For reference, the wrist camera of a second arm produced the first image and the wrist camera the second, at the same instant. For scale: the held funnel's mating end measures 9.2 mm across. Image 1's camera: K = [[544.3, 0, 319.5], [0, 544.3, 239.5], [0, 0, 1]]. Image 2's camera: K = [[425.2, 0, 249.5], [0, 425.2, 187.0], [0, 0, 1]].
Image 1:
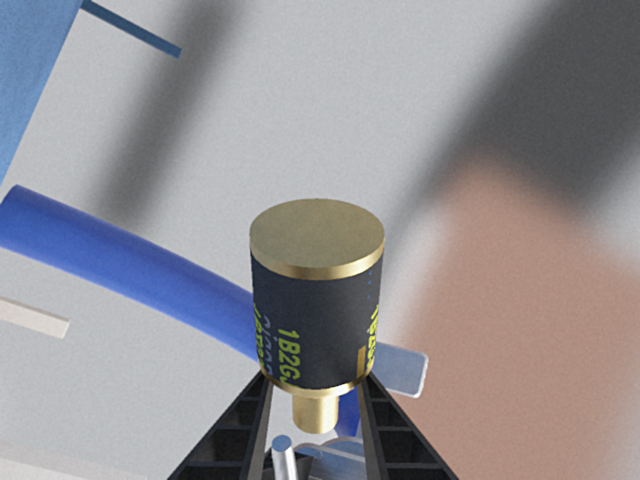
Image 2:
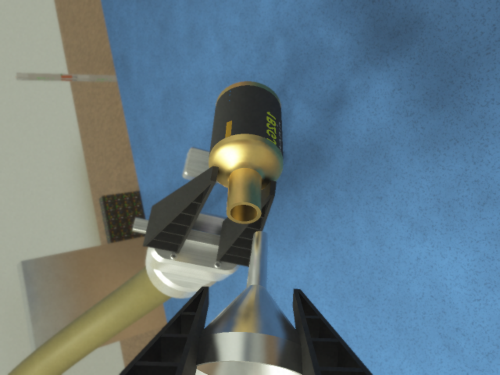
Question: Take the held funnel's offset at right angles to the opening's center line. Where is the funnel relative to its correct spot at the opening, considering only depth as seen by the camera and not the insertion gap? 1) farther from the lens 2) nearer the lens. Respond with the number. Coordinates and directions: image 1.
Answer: 2
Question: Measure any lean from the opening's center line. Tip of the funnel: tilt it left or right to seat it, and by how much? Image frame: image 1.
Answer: Right by 3.7°
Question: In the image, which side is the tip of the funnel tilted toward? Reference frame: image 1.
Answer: Left
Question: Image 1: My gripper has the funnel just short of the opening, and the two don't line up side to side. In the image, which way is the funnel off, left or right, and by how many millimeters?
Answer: Left, 12 mm
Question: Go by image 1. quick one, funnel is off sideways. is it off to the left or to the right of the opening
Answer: to the left
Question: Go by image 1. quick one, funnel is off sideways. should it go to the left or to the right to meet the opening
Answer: to the right
